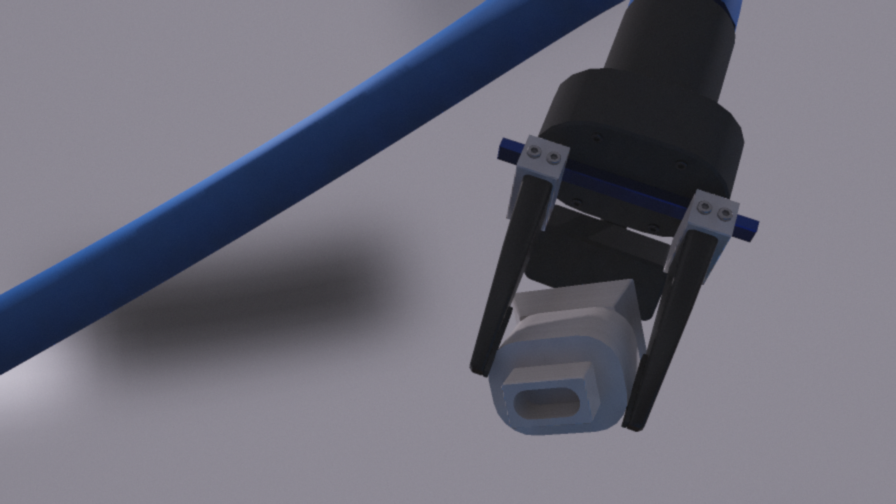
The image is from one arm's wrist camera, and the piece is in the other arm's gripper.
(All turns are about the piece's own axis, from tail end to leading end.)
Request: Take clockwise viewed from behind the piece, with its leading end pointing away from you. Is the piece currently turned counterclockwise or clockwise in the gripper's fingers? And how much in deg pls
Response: 29° clockwise
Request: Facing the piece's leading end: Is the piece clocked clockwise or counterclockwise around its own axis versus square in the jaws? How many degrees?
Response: 29° counterclockwise
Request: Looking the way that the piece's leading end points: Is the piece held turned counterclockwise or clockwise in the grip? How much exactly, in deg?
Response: 29° clockwise
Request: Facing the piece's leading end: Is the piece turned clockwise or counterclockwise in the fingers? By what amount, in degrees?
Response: 29° counterclockwise
